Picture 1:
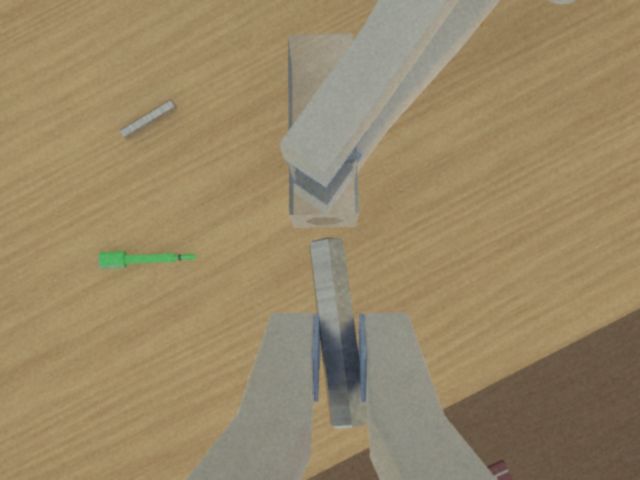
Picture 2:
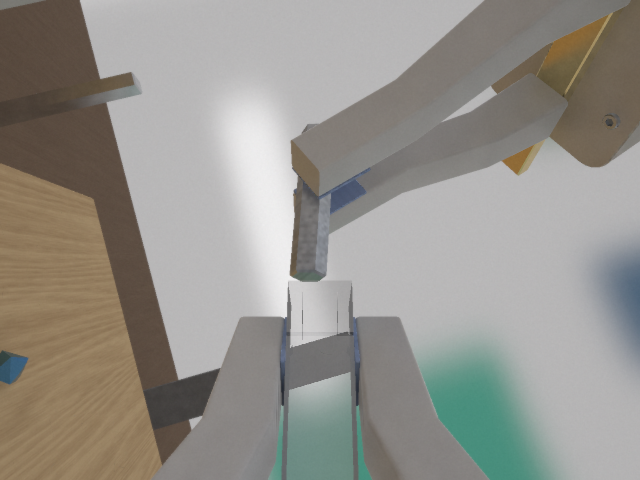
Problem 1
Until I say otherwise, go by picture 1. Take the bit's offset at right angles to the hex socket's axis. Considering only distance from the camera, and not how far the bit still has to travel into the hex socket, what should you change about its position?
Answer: Move it closer to the camera
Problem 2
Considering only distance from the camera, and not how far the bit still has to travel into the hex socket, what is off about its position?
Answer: It is too far from the camera
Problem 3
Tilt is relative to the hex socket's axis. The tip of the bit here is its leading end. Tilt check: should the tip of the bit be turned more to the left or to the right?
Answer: right
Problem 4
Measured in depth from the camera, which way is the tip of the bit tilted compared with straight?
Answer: Away from the camera
